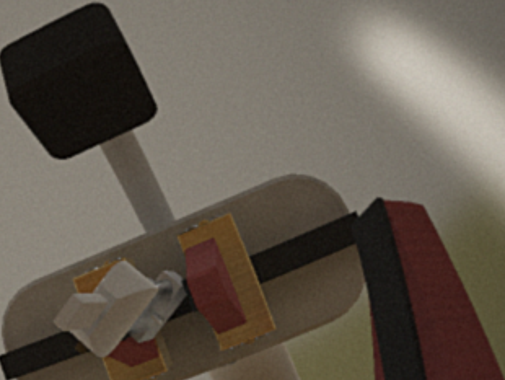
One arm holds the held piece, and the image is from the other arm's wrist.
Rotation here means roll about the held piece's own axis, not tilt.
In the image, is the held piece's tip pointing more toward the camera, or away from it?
toward

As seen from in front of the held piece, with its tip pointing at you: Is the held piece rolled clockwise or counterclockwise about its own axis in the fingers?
counterclockwise
